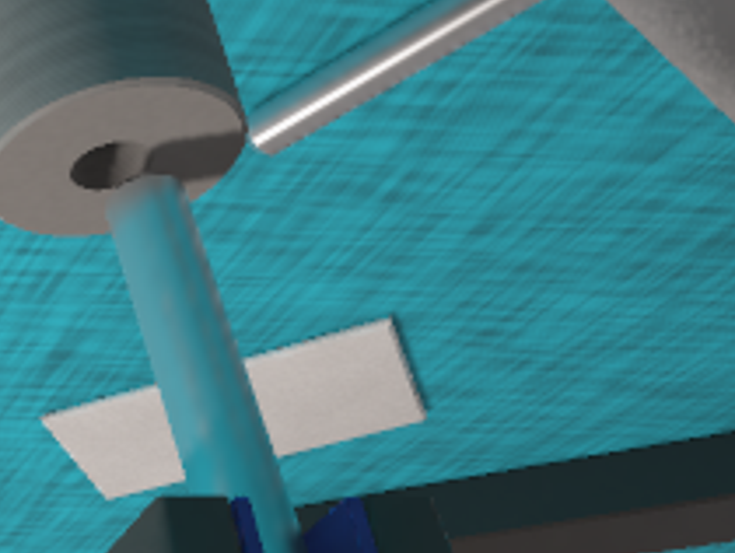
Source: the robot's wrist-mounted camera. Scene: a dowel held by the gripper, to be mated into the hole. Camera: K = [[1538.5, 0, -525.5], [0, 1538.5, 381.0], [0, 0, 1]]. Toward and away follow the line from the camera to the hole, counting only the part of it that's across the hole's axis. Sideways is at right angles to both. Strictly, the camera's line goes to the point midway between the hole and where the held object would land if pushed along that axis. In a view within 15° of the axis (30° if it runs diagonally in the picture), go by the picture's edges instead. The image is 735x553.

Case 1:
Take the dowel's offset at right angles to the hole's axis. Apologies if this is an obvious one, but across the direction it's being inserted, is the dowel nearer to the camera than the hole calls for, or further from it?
further

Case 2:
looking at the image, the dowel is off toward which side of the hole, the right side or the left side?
the right side

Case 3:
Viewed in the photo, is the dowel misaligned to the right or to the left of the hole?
Right

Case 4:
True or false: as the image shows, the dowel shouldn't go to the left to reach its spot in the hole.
False

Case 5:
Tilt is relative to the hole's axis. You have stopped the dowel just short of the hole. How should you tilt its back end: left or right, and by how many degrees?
Left, 2°

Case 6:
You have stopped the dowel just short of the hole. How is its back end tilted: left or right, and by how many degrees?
Right, 2°
